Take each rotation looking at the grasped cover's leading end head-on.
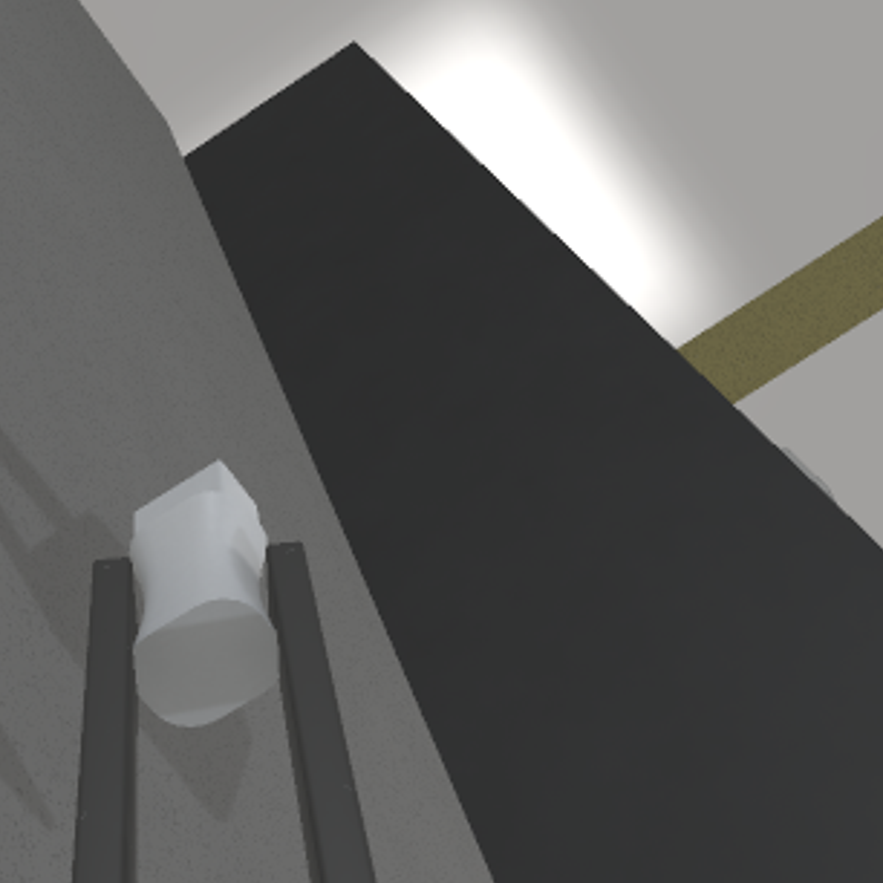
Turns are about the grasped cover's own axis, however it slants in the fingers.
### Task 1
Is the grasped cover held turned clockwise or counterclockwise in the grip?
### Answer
Clockwise
